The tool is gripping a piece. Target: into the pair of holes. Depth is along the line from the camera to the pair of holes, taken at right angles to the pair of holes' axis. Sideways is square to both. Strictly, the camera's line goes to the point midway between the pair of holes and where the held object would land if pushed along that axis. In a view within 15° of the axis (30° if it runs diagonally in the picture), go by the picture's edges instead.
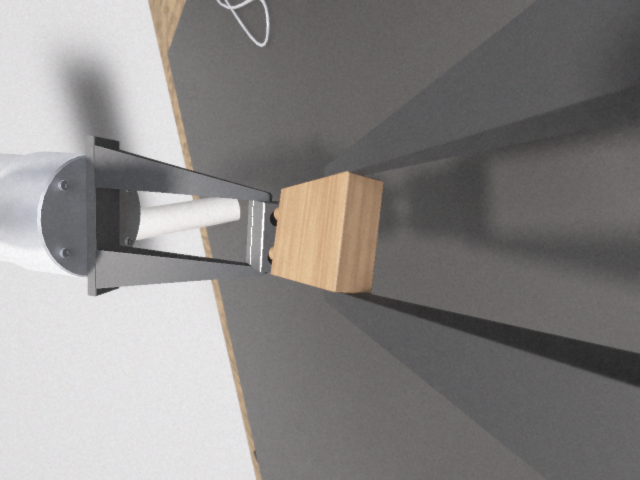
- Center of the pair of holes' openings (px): [276, 237]
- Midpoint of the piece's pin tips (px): [278, 233]
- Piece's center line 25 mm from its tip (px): [301, 233]
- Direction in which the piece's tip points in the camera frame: [-0.51, -0.01, 0.86]
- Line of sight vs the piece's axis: 23 degrees
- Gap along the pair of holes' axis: 1.9 mm
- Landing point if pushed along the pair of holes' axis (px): [276, 232]
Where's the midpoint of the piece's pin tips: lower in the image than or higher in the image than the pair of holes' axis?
Higher
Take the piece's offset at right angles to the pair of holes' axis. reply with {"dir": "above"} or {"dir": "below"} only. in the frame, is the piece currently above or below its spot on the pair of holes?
{"dir": "above"}
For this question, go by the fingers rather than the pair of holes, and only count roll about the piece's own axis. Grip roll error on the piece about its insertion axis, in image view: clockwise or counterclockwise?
clockwise
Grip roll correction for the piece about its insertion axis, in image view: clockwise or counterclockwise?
counterclockwise
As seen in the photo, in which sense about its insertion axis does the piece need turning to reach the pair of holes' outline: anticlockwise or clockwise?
anticlockwise
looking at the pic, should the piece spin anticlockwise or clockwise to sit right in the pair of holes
anticlockwise
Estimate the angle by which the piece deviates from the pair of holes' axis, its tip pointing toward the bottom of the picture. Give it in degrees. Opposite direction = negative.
8
